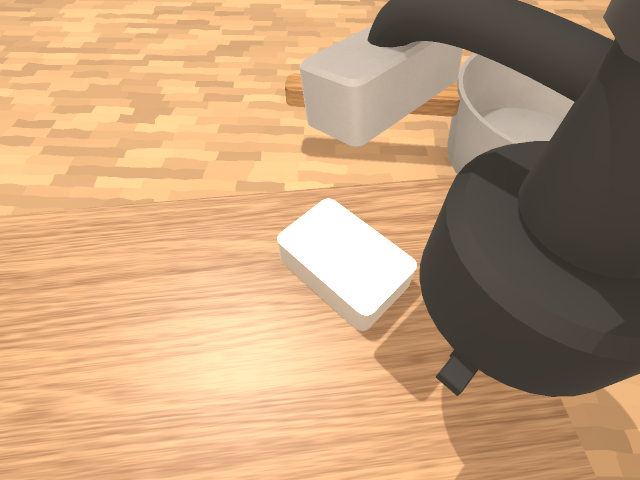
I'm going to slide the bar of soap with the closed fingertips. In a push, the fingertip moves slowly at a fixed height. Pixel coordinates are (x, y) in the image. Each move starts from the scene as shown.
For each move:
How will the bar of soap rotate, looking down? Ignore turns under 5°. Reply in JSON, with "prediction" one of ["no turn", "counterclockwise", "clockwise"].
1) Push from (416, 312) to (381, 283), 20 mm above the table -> {"prediction": "no turn"}
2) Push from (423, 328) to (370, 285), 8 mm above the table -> {"prediction": "no turn"}
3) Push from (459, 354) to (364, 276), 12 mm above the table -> {"prediction": "no turn"}
